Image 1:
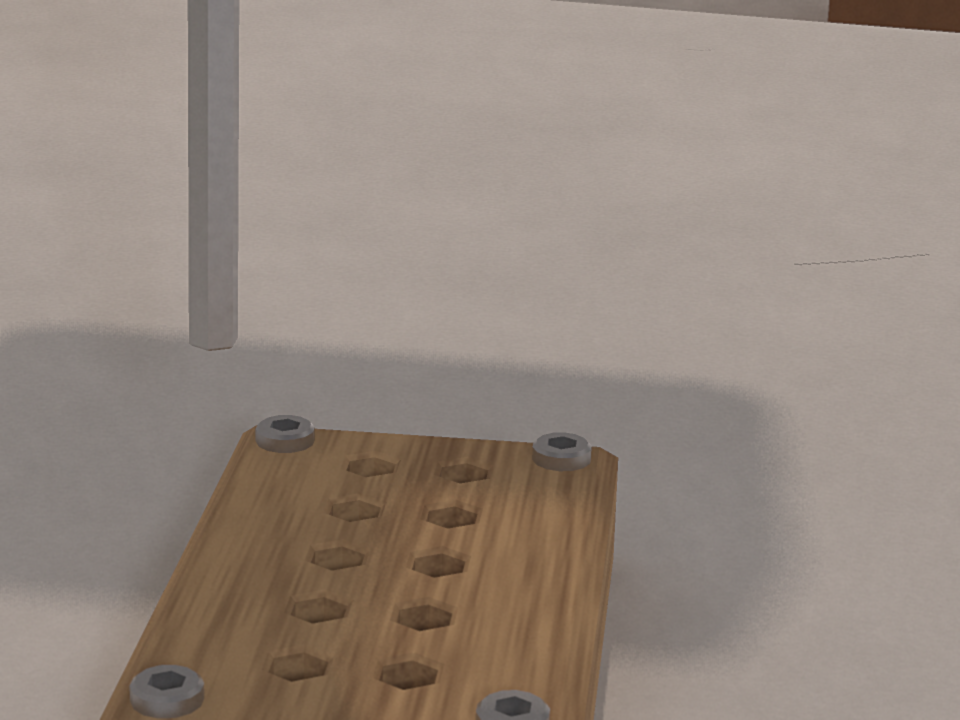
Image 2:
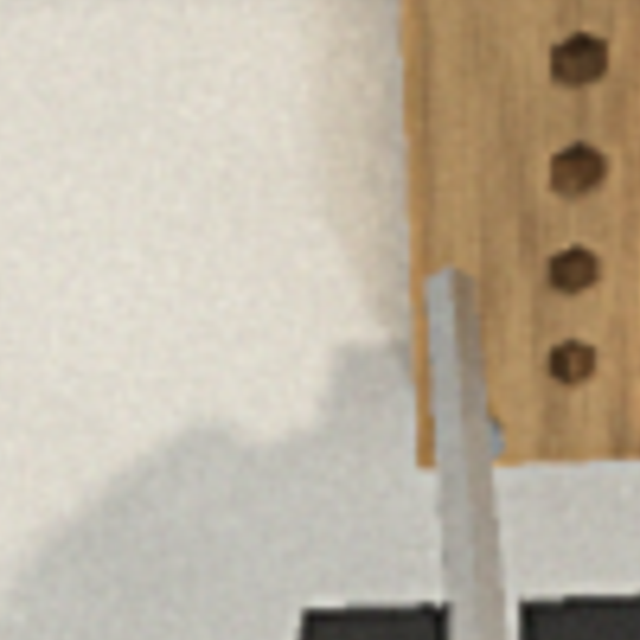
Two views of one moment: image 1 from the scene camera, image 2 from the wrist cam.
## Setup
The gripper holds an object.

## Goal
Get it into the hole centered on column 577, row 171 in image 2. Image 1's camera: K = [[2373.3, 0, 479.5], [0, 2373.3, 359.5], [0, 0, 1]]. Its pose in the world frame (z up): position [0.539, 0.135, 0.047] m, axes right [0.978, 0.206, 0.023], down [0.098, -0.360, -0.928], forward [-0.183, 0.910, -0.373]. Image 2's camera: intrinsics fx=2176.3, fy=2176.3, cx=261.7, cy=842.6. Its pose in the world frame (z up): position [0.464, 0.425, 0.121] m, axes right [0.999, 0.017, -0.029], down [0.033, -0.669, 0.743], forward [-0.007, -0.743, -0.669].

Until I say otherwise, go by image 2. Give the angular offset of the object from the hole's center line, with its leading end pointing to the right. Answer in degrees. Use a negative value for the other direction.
-1

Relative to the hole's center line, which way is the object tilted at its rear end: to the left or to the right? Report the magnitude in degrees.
Right, 1 deg

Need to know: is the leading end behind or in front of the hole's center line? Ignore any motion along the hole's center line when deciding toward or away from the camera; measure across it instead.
In front

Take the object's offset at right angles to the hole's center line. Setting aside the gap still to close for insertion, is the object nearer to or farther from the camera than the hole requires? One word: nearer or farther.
nearer

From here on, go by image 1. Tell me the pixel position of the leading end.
(213, 343)

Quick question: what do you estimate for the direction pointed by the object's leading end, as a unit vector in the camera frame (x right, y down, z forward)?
[-0.04, 0.93, 0.36]

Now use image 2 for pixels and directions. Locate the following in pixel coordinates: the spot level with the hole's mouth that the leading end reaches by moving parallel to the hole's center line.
(444, 161)

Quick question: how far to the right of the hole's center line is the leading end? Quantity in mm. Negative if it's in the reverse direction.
-11.4

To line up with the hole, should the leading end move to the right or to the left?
Right

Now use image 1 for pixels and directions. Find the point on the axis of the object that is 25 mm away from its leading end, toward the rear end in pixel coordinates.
(213, 70)

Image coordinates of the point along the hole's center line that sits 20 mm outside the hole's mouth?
(337, 351)

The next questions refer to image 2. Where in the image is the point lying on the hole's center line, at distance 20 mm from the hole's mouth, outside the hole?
(593, 303)

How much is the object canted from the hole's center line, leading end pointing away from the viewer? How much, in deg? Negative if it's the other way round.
+1

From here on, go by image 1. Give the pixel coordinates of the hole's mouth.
(337, 554)

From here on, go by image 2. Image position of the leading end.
(450, 289)

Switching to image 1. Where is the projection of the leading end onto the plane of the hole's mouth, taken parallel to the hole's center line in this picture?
(217, 538)

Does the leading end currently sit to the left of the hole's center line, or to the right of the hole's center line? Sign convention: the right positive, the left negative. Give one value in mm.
-11.0

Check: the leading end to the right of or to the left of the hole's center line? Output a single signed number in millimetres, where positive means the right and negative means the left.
-11.0
